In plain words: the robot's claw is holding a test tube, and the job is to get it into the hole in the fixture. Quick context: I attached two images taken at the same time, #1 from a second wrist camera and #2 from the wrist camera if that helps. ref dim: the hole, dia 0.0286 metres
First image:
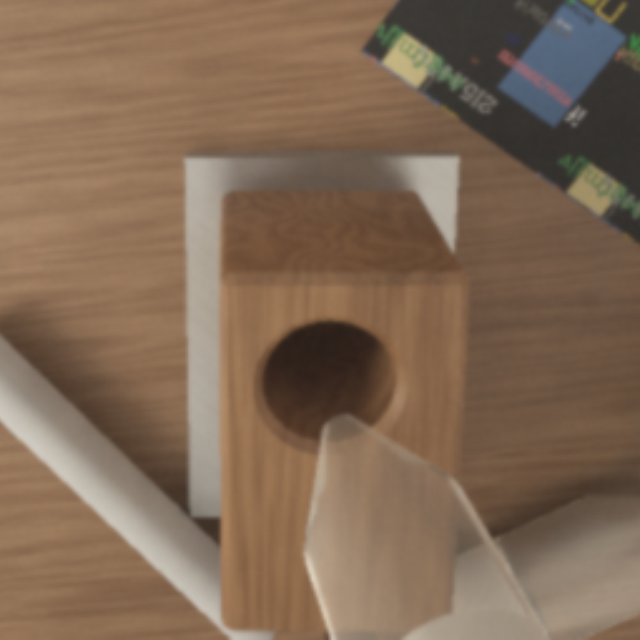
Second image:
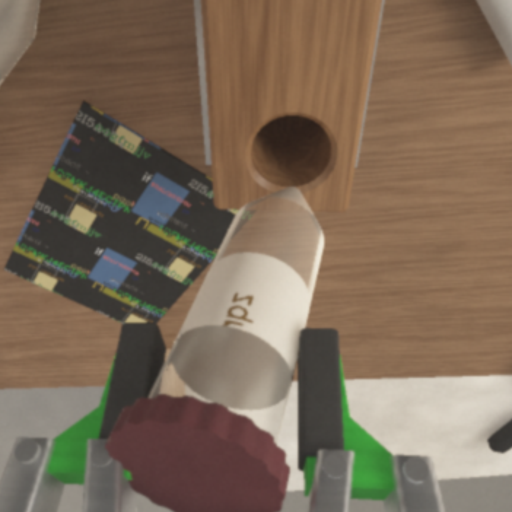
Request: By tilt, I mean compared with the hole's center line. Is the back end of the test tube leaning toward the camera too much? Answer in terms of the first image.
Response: No
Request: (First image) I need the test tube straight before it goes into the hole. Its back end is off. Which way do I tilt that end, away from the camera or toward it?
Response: Toward the camera.
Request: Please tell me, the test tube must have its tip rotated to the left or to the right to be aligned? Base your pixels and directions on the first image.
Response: To the right.
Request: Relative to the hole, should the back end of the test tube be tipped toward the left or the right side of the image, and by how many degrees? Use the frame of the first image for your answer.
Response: Toward the left side, 9.6 degrees
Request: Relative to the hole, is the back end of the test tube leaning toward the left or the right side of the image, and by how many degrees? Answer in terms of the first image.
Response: Toward the right side, 9.6 degrees
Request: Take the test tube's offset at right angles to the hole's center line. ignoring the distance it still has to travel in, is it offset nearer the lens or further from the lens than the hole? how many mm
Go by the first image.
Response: nearer the lens, 3.4 mm
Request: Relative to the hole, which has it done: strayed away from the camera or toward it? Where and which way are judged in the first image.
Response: toward
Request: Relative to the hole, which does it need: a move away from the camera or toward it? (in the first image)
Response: away
